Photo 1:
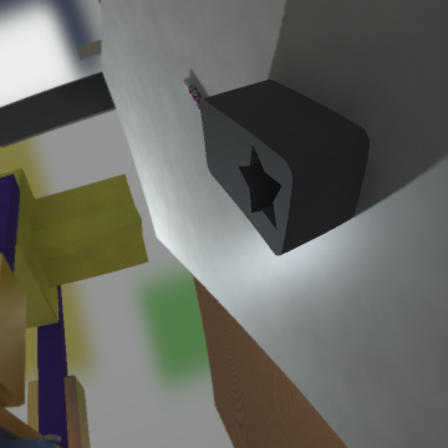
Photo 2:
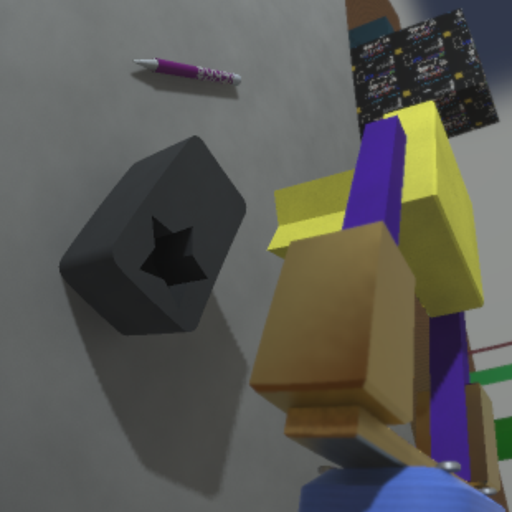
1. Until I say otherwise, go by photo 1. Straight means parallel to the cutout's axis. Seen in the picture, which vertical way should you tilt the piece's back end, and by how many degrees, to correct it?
Down, 1.6°
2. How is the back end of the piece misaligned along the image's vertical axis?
Tilted up
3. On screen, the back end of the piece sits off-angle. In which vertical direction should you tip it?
Down
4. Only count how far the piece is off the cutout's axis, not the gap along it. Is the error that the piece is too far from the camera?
No
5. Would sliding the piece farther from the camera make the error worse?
No
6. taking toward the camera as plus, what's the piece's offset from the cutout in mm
+2.9 mm
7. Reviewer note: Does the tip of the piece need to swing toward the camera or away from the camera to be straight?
The tip needs to swing 1.6° toward the camera.
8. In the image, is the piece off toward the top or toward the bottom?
Top
